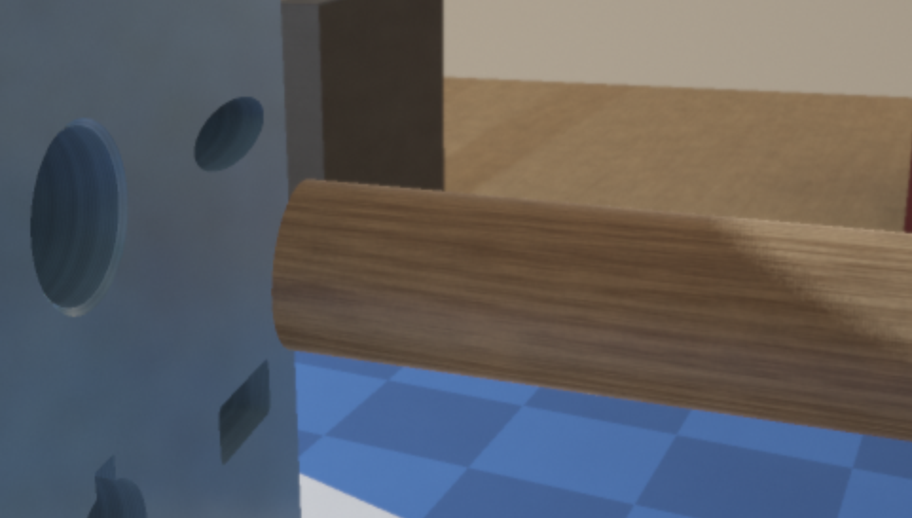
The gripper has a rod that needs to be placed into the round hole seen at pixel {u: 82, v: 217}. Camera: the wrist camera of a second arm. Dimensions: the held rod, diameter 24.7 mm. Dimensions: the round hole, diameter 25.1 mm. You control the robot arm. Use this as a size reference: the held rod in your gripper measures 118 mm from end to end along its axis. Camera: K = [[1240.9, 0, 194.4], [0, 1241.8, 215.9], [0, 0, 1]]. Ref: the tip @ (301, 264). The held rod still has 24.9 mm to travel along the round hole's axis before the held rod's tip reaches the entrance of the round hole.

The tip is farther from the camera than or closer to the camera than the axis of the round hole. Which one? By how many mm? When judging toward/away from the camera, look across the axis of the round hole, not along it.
20.4 mm farther
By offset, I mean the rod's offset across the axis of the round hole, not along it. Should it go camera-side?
Yes.
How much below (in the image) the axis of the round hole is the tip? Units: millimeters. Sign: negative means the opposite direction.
+4.4
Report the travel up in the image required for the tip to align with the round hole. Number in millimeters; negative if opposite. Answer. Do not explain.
+4.4
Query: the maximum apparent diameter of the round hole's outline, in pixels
183
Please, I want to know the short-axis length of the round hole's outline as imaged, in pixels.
89
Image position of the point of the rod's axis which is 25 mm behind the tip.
(476, 285)
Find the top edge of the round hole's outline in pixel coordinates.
(89, 126)
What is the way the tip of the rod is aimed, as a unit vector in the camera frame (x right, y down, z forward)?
[-0.92, -0.10, 0.39]
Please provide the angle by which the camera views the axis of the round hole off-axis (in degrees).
61
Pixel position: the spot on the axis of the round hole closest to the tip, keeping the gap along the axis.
(252, 228)
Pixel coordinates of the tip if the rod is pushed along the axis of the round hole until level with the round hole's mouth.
(145, 252)
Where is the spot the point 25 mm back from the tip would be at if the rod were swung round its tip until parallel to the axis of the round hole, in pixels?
(476, 278)
